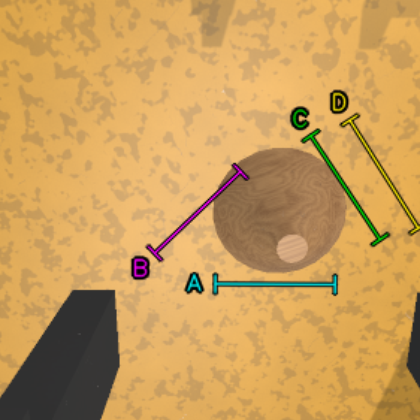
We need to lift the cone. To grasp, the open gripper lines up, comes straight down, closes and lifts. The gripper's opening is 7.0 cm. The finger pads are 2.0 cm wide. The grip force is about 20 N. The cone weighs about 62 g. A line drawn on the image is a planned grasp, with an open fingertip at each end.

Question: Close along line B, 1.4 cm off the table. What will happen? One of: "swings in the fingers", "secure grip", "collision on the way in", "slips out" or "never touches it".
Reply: collision on the way in
